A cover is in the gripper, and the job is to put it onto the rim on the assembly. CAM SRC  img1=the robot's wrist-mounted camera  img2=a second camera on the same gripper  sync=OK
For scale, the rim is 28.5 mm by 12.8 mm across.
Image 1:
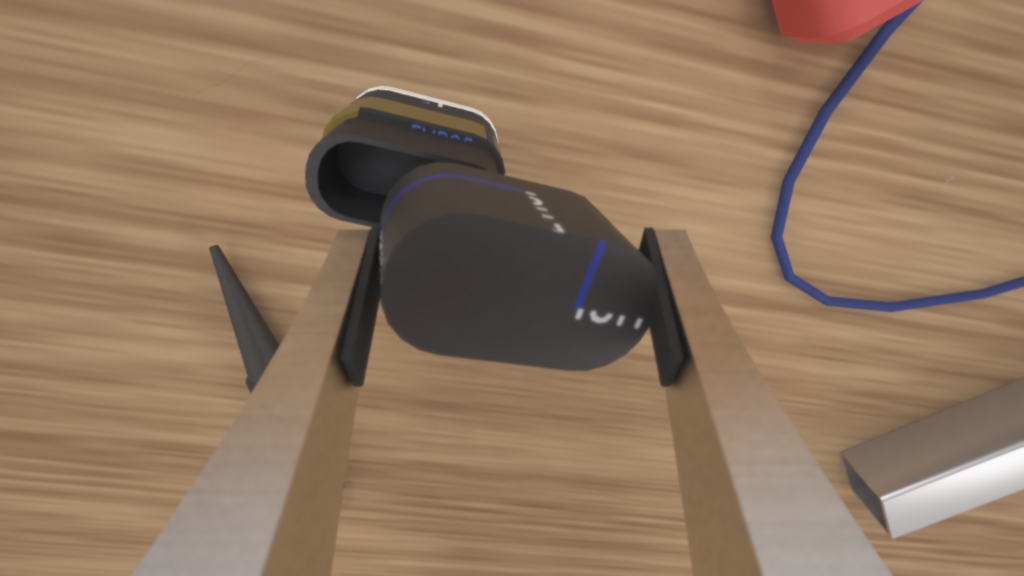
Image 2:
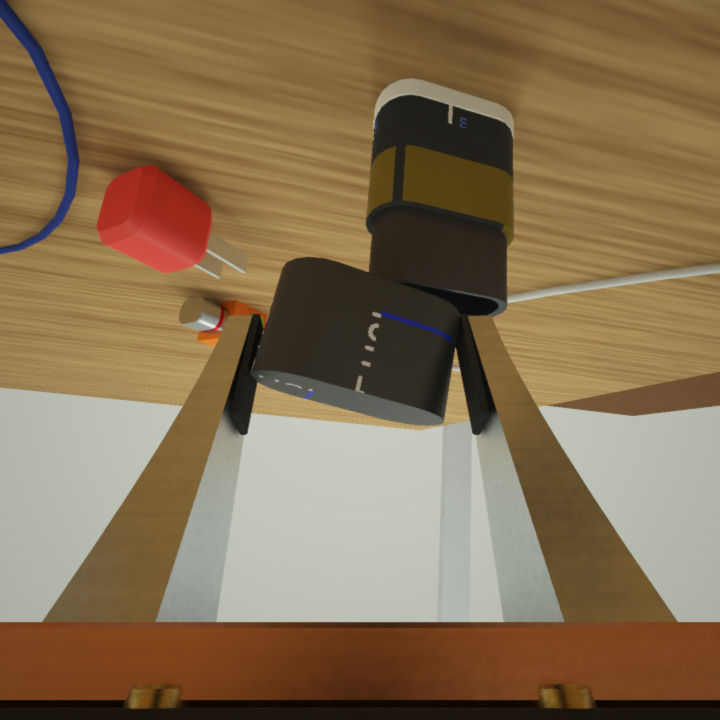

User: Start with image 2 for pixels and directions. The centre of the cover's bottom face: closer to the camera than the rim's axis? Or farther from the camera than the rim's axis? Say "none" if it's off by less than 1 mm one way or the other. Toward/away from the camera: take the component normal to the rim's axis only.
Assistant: Closer
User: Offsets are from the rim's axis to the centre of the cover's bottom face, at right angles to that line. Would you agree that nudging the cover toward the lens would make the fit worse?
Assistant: Yes
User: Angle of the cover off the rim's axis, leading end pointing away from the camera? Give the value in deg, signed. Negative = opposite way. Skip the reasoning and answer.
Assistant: 3.1
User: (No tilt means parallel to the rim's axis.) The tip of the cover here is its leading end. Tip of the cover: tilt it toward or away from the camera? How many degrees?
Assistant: Toward, 3.1°
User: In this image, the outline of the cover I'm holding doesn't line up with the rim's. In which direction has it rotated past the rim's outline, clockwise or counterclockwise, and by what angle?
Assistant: Clockwise, 1.9°.
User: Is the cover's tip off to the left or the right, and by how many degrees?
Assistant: The right, 7.3°
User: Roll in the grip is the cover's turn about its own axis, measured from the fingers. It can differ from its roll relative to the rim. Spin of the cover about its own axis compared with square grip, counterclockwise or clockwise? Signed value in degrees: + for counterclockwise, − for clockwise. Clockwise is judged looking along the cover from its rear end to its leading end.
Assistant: -16.9
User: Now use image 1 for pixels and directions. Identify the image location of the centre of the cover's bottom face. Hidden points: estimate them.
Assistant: (497, 235)
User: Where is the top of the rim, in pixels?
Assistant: (406, 192)
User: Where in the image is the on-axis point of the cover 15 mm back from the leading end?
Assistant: (519, 282)
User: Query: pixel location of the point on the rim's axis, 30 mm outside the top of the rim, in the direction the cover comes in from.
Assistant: (377, 281)
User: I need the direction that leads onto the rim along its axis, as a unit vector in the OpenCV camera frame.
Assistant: [-0.08, -0.44, 0.89]
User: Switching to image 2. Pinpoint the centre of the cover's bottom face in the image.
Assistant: (371, 298)
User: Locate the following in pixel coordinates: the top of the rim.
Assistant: (437, 301)
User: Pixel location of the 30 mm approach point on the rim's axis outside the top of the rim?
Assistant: (431, 455)
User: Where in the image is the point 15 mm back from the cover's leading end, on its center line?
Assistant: (354, 375)
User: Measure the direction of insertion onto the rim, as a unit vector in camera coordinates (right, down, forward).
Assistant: [0.08, -0.96, 0.25]
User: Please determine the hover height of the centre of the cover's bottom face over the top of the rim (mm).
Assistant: 2.8 mm
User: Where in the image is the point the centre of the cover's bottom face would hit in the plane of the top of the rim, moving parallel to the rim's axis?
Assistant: (372, 284)
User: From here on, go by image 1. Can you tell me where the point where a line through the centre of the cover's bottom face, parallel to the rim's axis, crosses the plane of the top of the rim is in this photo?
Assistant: (496, 228)
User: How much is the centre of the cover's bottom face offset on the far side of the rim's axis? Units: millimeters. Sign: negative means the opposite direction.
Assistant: 4.6
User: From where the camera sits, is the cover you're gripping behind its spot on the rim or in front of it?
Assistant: Behind
